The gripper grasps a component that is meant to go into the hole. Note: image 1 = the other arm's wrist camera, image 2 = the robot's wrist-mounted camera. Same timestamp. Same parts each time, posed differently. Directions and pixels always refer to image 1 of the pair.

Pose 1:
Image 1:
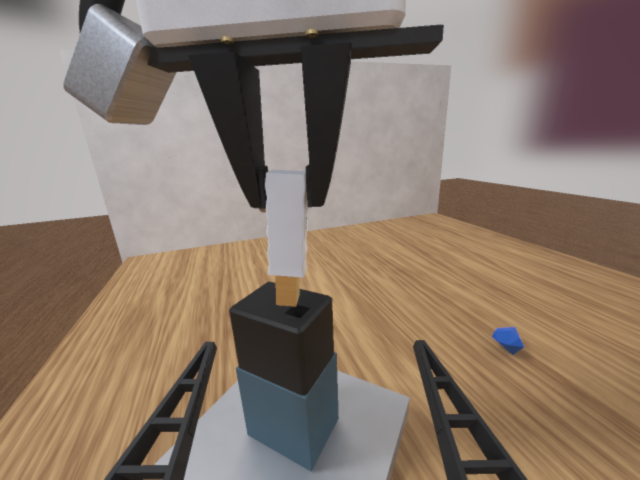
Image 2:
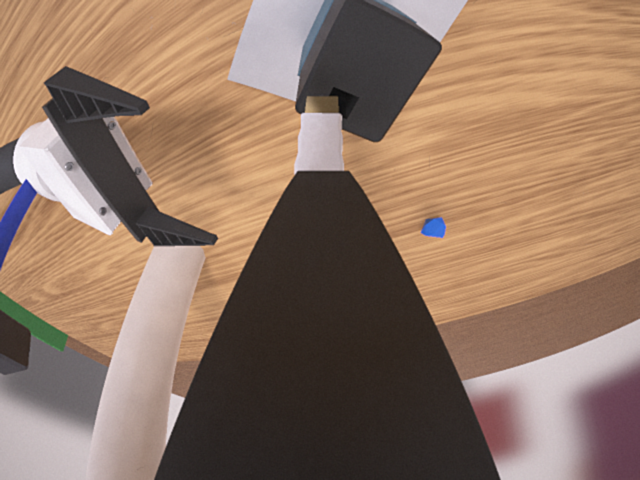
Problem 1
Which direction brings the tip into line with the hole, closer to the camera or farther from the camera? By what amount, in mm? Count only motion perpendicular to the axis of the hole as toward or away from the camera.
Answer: 6.7 mm farther
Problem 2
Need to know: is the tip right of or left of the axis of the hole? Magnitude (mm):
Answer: 5.0 mm left
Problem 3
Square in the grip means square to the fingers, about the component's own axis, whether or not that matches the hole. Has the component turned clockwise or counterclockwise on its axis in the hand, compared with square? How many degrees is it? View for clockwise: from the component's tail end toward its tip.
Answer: 0.1° clockwise
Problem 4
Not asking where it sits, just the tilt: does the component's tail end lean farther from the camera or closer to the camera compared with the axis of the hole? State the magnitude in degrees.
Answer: 2.5° closer
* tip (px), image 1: [288, 300]
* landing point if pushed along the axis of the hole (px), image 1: [289, 318]

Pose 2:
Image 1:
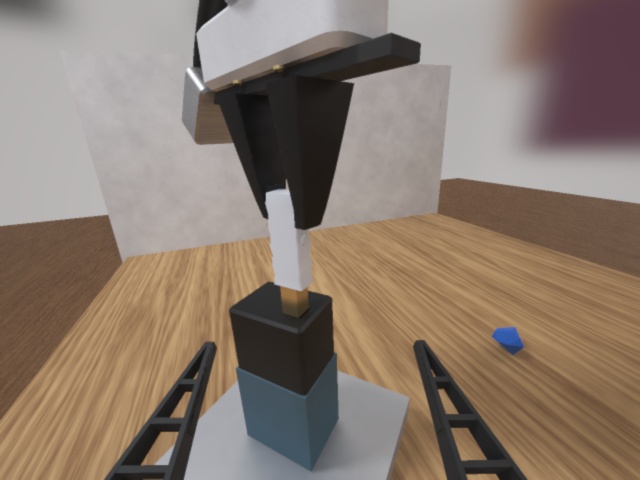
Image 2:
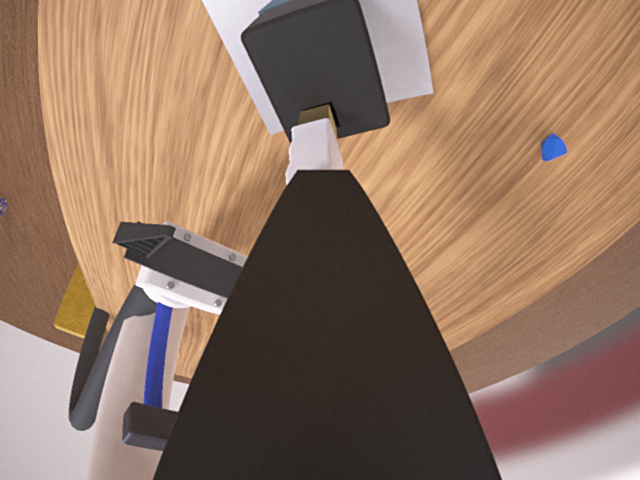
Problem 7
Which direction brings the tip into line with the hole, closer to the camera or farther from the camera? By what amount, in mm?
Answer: 1.1 mm farther
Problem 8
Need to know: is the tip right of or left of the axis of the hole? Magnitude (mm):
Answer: 0.9 mm left
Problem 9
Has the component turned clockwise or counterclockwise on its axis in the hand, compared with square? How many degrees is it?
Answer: 16.7° counterclockwise
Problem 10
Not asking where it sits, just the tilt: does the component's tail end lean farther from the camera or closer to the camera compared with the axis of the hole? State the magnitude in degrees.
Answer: 0.0°
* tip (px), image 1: [296, 311]
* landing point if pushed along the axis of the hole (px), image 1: [296, 312]

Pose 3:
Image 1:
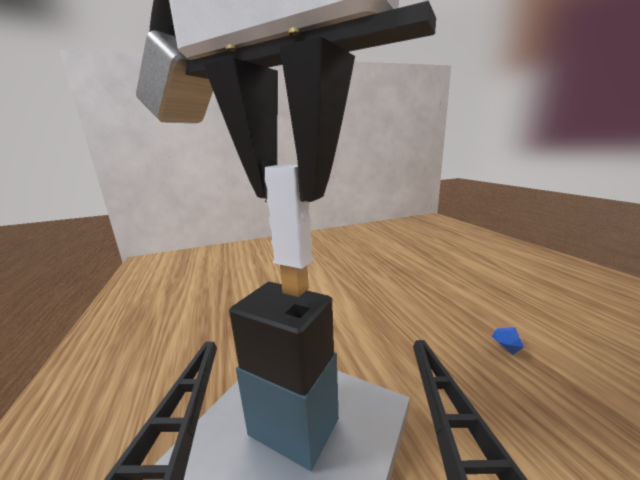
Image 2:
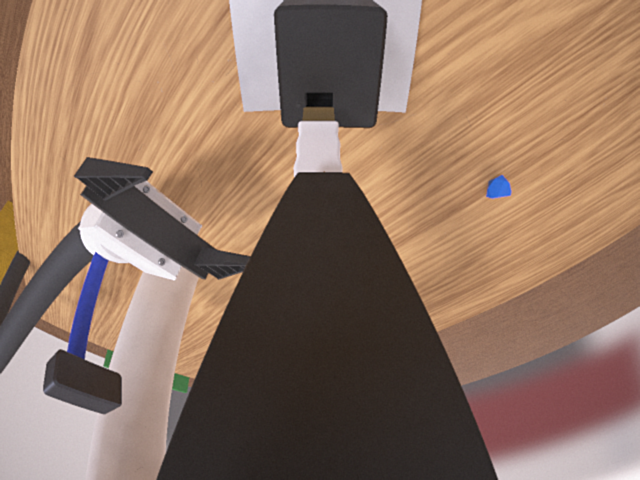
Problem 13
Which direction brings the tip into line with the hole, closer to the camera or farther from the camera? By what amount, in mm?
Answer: 0.0 mm
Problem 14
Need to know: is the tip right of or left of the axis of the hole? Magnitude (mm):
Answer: 0.0 mm
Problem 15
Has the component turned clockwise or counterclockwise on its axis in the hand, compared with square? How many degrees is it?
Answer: 0.0°
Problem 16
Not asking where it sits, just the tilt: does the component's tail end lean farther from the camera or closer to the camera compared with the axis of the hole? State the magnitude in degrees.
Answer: 0.0°
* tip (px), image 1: [295, 291]
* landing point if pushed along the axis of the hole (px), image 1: [297, 310]

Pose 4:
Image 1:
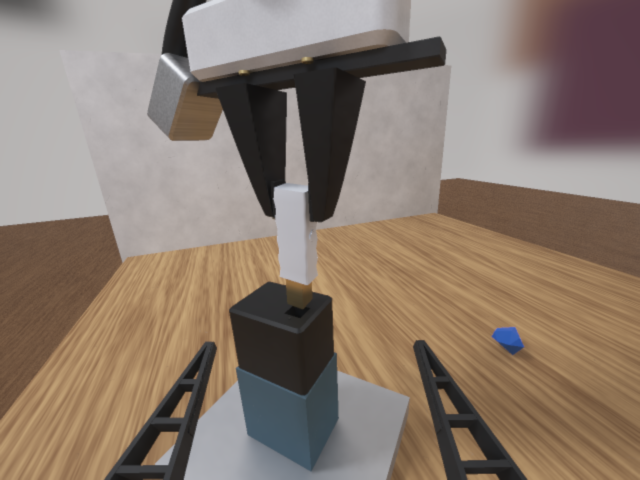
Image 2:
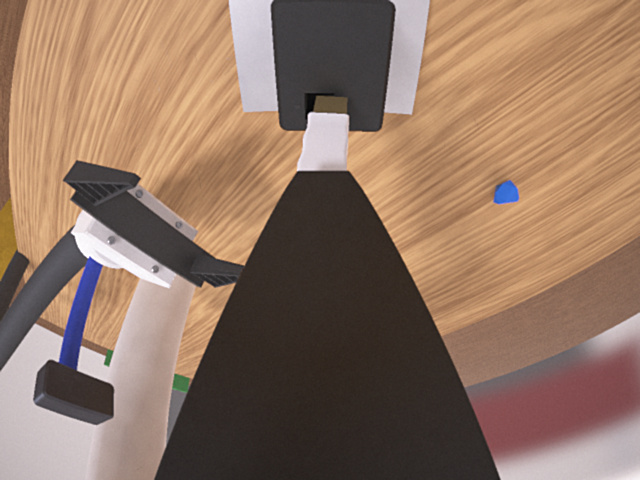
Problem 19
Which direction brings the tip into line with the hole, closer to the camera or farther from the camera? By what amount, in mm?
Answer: 4.2 mm closer
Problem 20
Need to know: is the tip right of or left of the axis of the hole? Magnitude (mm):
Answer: 2.0 mm right
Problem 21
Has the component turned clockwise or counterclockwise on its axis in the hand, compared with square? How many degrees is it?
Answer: 0.2° clockwise
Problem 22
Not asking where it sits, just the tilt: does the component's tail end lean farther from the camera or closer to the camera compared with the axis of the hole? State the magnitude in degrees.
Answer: 6.2° closer
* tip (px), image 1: [300, 301]
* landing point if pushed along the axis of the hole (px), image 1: [300, 306]

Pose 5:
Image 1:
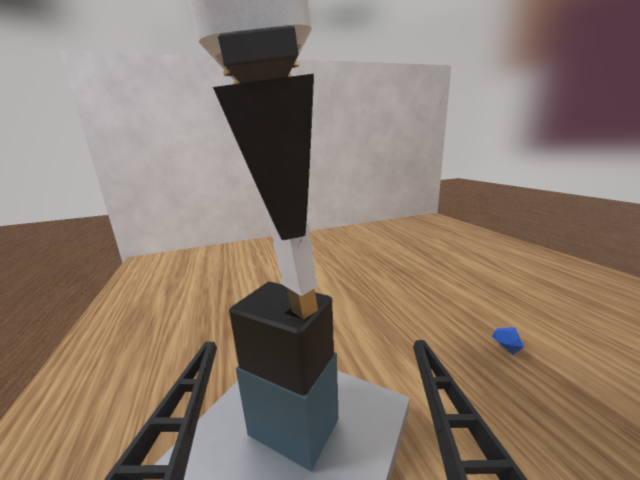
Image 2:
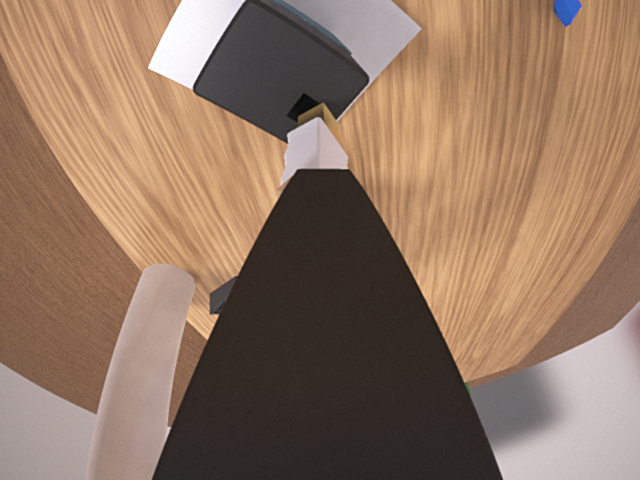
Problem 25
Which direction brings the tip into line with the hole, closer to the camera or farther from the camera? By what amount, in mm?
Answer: 2.9 mm farther
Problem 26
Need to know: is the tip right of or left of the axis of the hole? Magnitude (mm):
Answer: 4.6 mm right
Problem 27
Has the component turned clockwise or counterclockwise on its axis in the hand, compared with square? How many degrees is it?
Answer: 31.9° counterclockwise
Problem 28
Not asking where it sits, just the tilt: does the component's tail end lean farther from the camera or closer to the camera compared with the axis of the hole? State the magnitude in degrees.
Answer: 4.5° closer
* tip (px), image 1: [305, 311]
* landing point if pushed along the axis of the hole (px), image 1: [305, 312]
